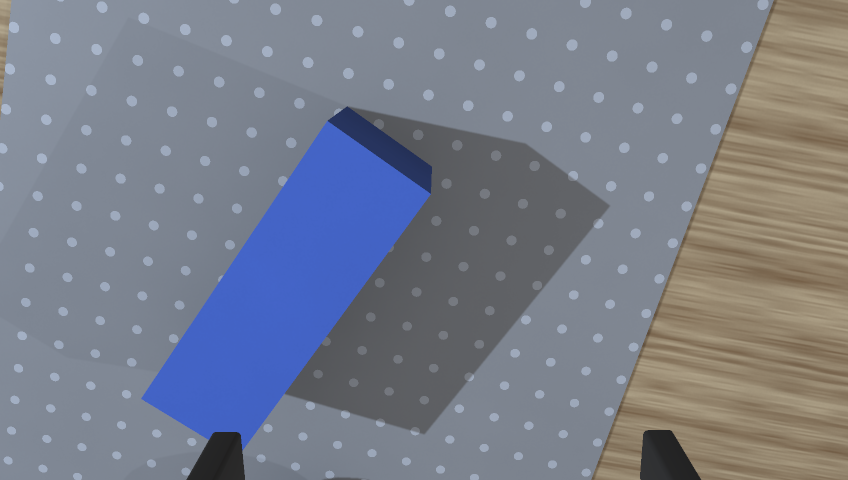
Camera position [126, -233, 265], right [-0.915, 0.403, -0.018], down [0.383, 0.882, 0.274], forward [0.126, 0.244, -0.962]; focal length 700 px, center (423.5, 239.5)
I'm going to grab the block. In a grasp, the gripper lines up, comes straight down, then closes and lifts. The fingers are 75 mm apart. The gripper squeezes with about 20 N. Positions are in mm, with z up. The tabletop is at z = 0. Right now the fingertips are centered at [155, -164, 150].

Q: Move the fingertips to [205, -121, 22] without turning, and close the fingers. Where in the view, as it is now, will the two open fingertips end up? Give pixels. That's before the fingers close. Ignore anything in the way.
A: [268, 402] and [461, 401]

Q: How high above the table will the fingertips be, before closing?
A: 22 mm

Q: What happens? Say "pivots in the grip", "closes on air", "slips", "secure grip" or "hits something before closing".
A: hits something before closing
